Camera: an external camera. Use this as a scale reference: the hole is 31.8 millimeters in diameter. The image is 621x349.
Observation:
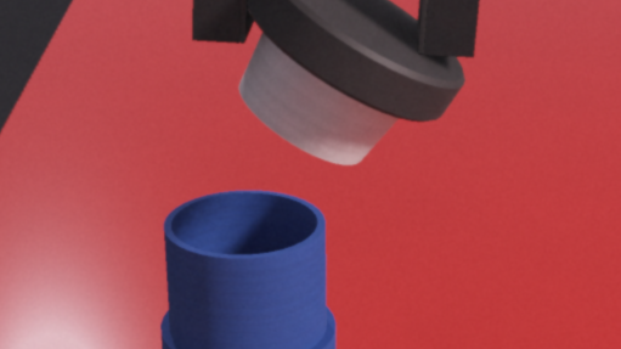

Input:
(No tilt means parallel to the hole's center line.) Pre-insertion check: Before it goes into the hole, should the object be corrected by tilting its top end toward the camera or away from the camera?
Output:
Its top end should be tilted 4° away from the camera.
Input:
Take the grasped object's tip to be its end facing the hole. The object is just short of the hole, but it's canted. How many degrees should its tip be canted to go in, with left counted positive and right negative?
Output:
-31°
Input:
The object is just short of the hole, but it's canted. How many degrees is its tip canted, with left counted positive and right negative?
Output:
+31°
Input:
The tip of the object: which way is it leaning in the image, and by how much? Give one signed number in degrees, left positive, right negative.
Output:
31°
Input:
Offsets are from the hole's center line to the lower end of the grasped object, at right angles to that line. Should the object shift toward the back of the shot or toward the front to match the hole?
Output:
Toward the back
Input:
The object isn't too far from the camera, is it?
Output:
No, it isn't.
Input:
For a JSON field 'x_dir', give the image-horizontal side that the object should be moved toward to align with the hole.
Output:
left
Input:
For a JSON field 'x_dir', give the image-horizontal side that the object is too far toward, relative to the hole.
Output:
right
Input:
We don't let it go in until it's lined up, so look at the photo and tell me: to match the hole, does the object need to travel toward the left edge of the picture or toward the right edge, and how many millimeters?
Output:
Toward the left edge, 12.3 mm
